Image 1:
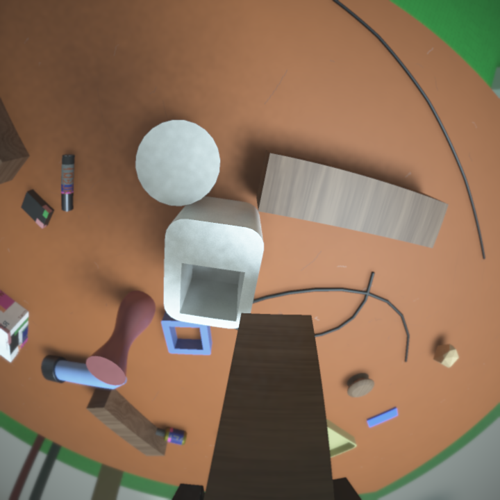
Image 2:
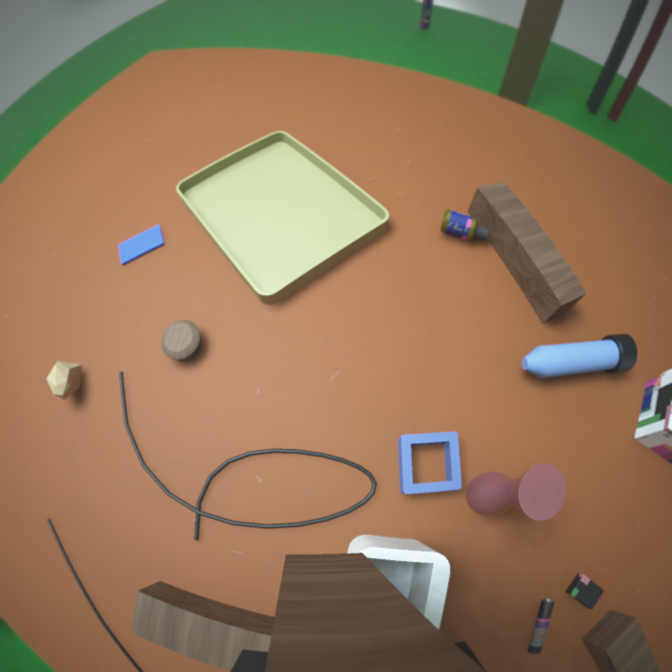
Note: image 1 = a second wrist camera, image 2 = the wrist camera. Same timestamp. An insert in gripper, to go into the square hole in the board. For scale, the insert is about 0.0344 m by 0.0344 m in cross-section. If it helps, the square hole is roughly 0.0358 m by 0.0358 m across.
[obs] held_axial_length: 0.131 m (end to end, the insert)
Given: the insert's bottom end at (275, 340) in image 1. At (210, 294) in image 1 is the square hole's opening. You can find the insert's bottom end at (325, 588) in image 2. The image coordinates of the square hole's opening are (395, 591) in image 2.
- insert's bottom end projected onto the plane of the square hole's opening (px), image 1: (271, 308)
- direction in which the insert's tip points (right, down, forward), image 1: [0.09, -0.39, 0.92]
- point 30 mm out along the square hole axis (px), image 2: (405, 608)
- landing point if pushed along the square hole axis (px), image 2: (326, 575)
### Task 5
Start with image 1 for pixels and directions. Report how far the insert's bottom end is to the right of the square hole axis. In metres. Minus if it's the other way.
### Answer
0.0364
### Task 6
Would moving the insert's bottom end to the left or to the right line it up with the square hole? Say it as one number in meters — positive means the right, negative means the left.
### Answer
-0.0364
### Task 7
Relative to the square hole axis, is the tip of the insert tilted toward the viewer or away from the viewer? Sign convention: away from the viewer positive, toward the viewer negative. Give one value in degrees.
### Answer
1
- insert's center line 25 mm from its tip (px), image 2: (329, 606)
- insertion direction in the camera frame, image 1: [-0.01, -0.41, 0.91]
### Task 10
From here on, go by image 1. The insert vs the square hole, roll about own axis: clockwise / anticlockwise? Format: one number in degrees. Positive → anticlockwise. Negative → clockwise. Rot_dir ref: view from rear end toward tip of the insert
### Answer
10
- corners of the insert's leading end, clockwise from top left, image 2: (285, 554), (362, 552), (363, 619), (287, 622)
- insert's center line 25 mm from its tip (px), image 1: (274, 376)
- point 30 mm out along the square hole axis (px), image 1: (203, 327)
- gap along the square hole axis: 0.0278 m
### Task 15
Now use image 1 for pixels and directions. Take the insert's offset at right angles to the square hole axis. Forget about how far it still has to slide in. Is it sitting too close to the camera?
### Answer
No
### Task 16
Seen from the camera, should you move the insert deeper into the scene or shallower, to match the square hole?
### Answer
Shallower
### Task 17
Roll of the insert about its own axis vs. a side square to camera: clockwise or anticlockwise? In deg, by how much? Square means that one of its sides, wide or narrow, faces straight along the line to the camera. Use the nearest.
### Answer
1° clockwise
